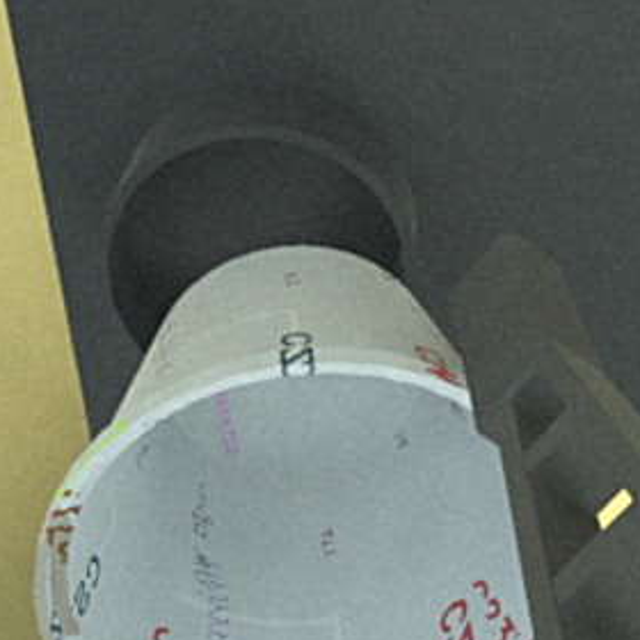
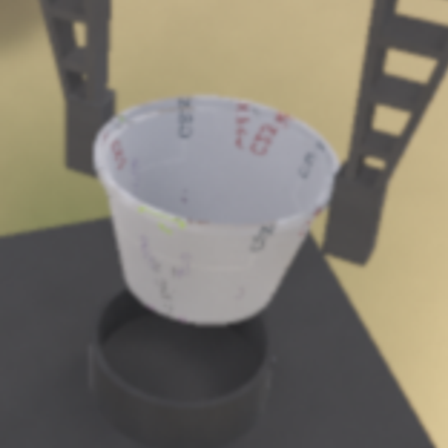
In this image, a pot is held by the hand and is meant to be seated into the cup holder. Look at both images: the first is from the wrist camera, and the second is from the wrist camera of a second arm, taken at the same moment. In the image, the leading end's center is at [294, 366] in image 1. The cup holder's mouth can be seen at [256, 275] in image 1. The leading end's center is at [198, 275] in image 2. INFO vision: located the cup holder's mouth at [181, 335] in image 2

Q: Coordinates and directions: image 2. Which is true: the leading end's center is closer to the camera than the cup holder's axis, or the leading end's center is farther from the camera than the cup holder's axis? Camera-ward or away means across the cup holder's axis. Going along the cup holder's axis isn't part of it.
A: Farther
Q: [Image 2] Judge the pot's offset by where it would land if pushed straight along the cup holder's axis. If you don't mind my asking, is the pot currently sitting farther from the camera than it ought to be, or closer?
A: farther
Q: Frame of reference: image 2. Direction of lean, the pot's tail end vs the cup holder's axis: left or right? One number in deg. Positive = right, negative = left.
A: +2
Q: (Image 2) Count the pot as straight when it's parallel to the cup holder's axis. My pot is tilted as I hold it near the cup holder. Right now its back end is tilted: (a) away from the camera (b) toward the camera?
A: a
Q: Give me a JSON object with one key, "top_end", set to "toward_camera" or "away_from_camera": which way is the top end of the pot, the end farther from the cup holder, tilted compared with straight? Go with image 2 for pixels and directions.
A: {"top_end": "away_from_camera"}
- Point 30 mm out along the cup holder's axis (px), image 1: [226, 432]
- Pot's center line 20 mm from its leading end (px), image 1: [306, 500]
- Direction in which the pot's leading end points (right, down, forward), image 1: [-0.08, -0.36, 0.93]
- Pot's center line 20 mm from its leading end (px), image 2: [209, 199]
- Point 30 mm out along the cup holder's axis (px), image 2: [190, 236]
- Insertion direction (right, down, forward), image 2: [0.07, 0.73, 0.68]
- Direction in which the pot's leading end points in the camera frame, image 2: [0.00, 0.81, 0.59]
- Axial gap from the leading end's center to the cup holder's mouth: 12.6 mm
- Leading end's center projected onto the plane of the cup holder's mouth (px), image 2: [194, 315]
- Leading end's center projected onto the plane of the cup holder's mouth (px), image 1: [300, 306]
